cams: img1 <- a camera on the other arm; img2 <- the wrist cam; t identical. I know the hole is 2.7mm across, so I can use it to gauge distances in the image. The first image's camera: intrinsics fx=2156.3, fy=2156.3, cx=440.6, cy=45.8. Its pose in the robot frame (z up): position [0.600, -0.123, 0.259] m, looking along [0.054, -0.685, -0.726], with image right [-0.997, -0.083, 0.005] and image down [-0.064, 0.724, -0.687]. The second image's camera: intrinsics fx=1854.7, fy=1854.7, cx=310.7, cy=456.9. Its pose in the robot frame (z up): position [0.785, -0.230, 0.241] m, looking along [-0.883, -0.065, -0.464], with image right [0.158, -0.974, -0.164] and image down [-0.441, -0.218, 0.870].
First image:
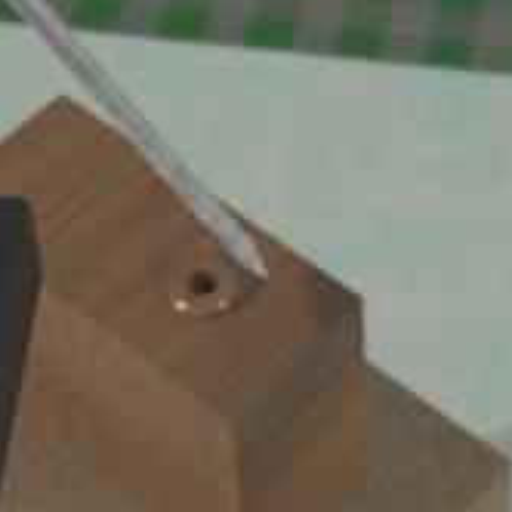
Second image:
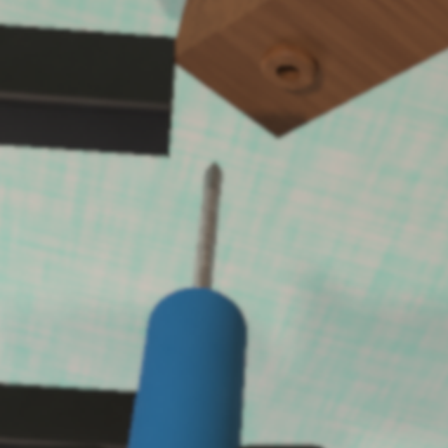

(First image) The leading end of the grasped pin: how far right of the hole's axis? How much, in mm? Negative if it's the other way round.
5.1
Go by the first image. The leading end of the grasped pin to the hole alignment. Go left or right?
left
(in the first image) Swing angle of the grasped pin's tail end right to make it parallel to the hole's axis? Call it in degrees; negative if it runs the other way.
28
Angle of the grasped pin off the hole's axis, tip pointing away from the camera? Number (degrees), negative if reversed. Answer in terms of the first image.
-12
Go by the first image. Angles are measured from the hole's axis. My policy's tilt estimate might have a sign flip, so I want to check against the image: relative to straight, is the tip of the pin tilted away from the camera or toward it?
The tip is tilted toward the camera.
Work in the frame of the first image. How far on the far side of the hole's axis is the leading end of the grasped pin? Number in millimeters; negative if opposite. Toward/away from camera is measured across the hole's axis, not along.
-6.9
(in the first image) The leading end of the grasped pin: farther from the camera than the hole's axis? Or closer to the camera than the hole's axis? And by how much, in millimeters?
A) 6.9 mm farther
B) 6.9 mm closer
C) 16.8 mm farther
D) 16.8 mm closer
B
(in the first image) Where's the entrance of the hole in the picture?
[202, 282]
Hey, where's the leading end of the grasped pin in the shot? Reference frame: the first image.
[265, 276]
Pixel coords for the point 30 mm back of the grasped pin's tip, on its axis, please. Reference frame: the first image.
[42, 18]
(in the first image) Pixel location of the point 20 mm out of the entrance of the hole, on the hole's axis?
[183, 125]
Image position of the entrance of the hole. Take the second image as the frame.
[288, 72]
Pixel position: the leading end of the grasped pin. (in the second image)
[215, 162]
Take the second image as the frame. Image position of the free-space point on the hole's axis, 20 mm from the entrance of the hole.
[254, 225]
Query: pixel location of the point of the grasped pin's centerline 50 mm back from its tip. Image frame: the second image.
[189, 406]
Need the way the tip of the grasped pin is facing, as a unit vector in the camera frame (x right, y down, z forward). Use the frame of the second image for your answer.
[0.00, -0.55, 0.84]
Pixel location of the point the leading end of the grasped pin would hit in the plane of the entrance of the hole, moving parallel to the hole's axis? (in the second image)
[230, 98]
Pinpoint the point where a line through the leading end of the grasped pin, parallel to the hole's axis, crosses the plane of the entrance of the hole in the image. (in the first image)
[271, 342]
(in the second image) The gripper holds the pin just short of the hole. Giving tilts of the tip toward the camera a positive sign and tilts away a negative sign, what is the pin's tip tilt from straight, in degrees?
-30°
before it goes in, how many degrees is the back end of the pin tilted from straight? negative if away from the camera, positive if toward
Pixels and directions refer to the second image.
+30°
